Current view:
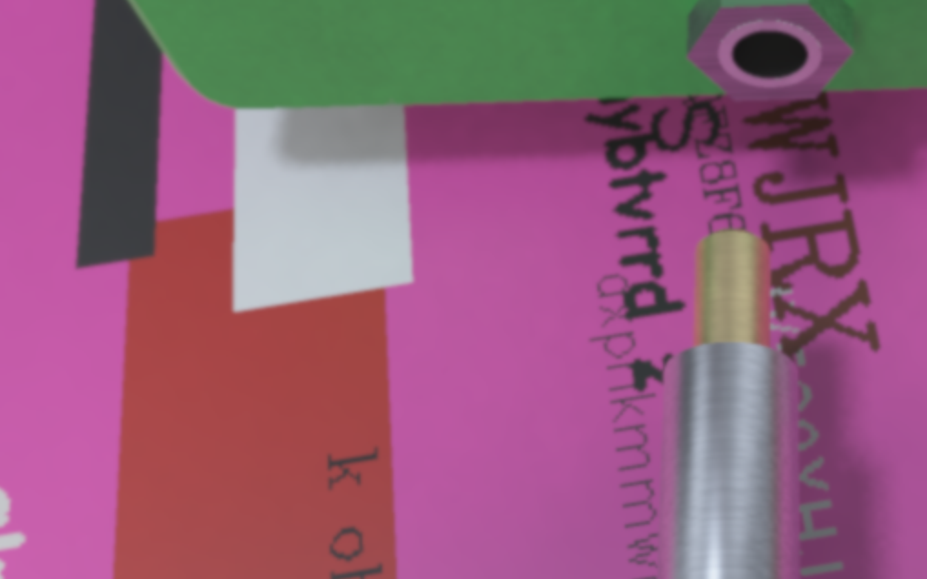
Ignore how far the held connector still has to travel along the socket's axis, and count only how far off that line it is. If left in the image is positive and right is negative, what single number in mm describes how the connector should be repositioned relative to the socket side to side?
-2.6 mm
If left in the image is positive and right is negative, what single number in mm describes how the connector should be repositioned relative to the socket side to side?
-2.6 mm
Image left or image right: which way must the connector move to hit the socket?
Image right
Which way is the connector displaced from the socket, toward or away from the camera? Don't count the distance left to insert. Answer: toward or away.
away
